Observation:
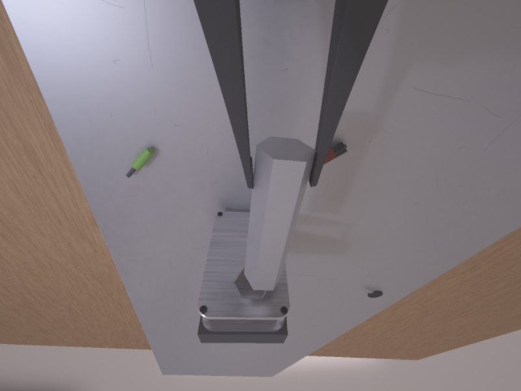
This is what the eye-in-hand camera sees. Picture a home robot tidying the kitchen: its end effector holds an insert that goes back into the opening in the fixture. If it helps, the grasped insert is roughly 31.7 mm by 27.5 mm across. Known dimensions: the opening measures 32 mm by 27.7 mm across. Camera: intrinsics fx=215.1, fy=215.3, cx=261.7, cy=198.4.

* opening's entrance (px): (252,281)
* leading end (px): (262,274)
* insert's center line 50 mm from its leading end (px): (270,234)
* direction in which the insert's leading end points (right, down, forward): [-0.11, 0.79, 0.61]
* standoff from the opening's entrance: 13.0 mm
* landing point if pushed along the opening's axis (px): (261,281)
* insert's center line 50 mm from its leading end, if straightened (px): (268,239)
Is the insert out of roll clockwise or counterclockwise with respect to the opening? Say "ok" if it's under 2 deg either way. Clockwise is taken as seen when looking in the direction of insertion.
ok
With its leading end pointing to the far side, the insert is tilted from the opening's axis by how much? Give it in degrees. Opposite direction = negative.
-6
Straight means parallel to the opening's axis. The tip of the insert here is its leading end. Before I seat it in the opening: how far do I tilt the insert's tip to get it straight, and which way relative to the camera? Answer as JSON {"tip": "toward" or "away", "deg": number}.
{"tip": "away", "deg": 6}
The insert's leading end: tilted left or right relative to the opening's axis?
left
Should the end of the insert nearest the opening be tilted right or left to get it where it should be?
right
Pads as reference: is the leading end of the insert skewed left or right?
left
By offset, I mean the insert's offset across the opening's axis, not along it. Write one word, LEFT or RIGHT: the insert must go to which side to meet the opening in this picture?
LEFT
